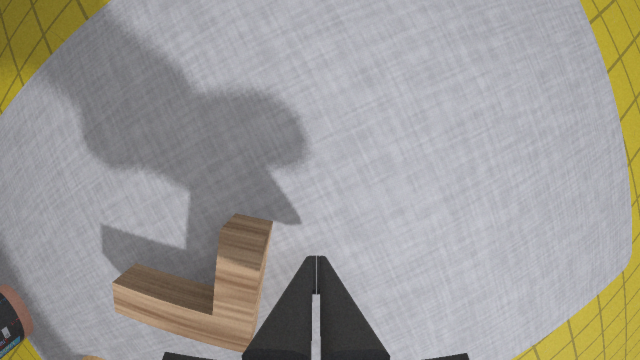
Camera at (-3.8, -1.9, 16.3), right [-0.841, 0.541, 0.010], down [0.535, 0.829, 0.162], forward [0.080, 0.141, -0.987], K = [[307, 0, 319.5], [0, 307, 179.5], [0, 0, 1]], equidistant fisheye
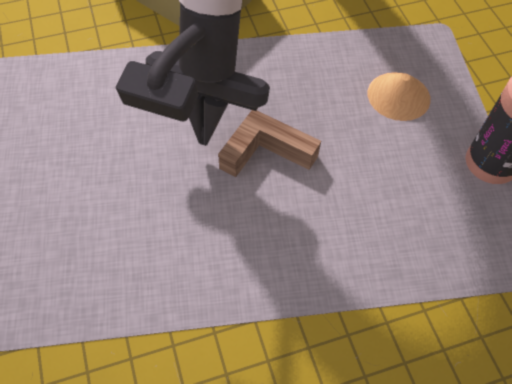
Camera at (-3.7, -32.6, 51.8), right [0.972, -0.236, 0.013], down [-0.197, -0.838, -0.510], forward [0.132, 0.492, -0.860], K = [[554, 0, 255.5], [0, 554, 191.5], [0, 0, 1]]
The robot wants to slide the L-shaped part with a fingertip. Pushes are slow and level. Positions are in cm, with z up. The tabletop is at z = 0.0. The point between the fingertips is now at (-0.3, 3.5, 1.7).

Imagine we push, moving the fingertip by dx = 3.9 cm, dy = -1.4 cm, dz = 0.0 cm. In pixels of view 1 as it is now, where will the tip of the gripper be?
(240, 272)

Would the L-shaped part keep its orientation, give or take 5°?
No

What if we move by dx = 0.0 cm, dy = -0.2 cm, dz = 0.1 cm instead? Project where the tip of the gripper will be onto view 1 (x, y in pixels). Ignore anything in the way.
(313, 255)

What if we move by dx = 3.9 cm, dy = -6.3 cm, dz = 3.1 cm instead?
(160, 212)
